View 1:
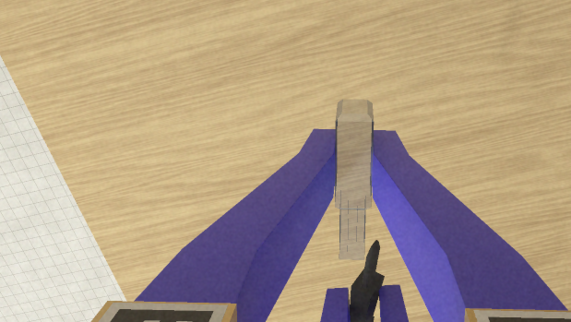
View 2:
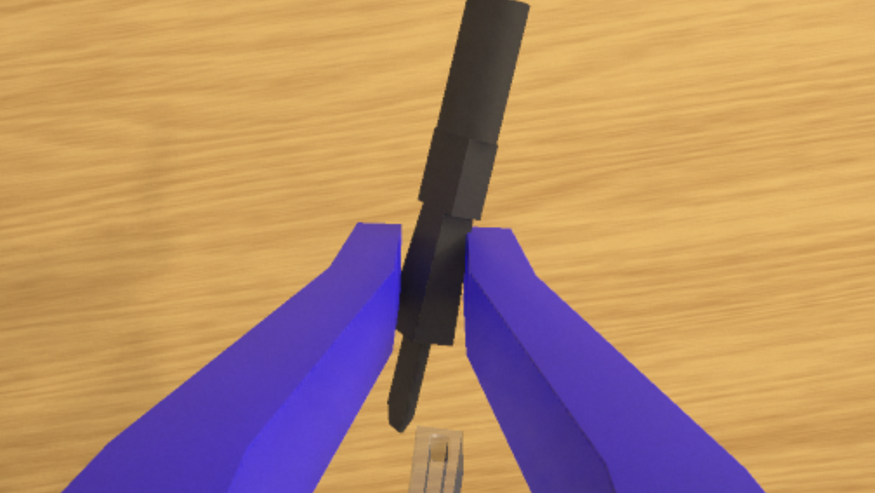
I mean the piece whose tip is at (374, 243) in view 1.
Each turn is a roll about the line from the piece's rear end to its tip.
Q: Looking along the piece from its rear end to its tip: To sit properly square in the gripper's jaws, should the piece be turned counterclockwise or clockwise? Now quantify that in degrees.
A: clockwise, 28.3 deg
